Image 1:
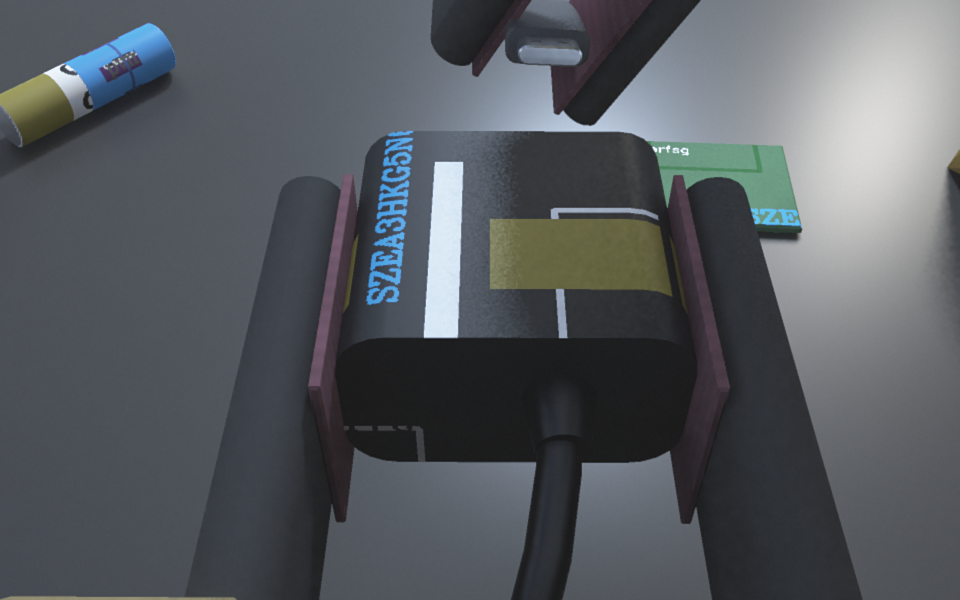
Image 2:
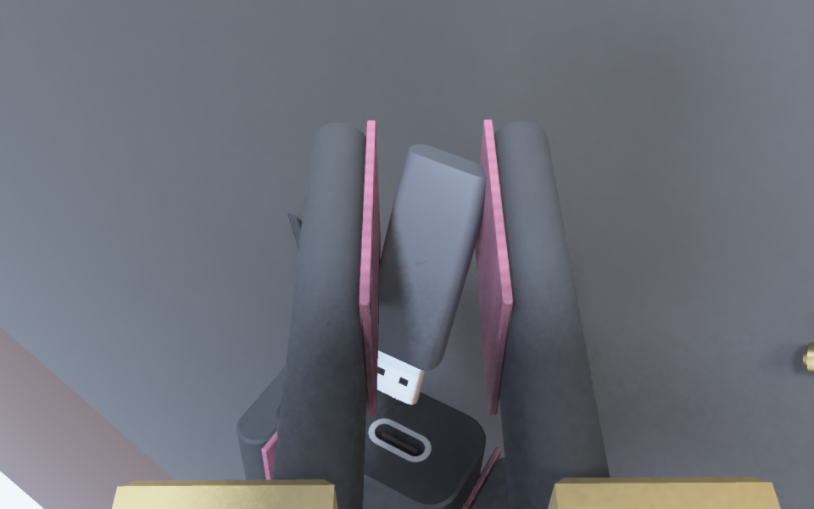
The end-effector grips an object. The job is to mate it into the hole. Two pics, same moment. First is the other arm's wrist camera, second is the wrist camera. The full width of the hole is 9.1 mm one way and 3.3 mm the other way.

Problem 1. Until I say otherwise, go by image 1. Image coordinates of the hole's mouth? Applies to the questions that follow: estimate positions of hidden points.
(546, 189)
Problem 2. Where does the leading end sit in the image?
(550, 56)
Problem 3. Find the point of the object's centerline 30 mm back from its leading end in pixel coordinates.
(541, 20)
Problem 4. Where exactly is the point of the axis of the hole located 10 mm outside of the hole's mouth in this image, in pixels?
(543, 138)
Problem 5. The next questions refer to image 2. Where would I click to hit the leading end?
(390, 391)
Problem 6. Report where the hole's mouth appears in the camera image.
(399, 440)
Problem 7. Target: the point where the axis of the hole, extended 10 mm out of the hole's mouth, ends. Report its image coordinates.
(401, 404)
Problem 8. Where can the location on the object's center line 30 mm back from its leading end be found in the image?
(440, 200)
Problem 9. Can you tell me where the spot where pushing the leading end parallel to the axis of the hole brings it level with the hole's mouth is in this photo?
(388, 468)
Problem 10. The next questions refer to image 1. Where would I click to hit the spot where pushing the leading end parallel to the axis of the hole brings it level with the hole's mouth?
(557, 152)
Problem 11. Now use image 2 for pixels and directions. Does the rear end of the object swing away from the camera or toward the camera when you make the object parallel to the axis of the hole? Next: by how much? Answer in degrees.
toward, 19 degrees
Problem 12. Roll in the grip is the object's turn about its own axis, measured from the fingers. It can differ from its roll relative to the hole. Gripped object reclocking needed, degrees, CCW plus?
+25°
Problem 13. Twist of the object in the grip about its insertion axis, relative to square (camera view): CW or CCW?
CW
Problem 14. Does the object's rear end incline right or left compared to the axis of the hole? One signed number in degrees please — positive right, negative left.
10
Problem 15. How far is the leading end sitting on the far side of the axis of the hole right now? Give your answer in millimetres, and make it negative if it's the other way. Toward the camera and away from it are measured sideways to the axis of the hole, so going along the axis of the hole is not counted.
-5.3
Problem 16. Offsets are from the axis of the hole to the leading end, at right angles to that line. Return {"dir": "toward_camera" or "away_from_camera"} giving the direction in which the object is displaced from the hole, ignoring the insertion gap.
{"dir": "toward_camera"}
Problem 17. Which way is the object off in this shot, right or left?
It's off to the left.
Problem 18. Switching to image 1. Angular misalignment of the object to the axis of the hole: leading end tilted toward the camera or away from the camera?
toward
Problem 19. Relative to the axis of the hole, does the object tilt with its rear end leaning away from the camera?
yes
